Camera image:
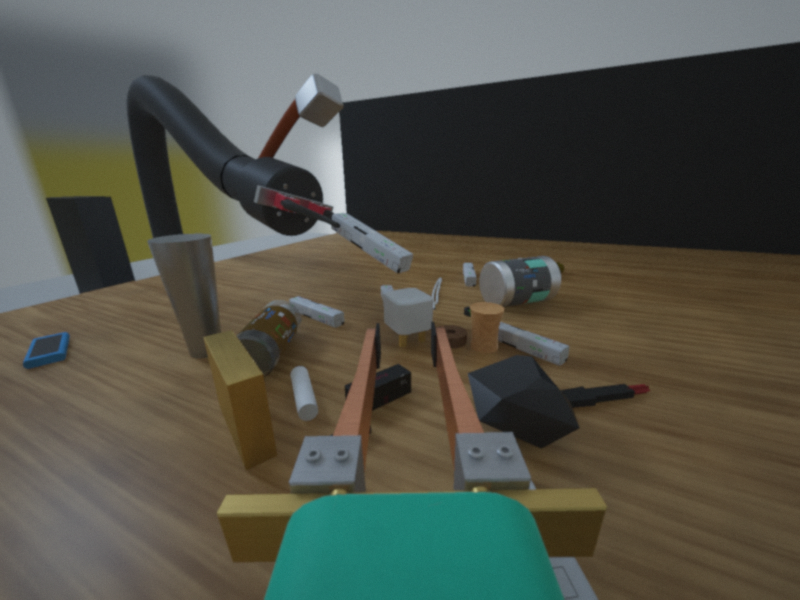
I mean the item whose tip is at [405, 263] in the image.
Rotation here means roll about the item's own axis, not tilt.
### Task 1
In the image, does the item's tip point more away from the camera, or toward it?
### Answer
toward
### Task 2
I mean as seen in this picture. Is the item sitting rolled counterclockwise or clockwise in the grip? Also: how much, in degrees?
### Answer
counterclockwise, 16°
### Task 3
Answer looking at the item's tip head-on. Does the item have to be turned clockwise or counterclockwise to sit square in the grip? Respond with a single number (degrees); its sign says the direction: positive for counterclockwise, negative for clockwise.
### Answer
-16
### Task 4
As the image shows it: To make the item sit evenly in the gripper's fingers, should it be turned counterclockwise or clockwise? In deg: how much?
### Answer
clockwise, 16°
